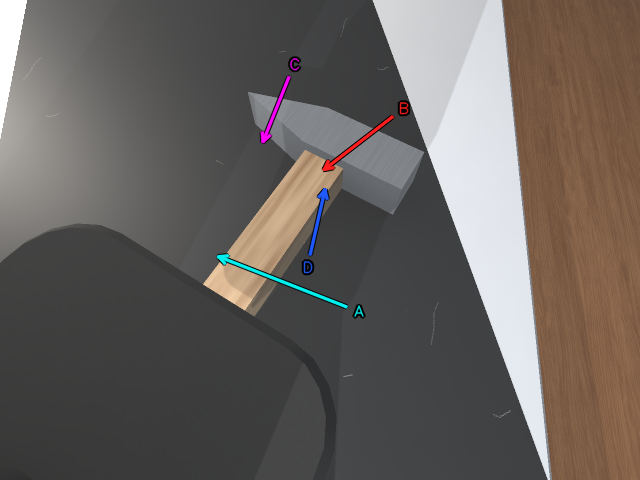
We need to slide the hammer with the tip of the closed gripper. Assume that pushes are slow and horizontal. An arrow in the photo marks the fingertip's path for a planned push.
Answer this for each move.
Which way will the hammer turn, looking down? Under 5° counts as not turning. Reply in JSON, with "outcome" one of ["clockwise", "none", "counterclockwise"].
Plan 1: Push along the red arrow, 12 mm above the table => {"outcome": "none"}
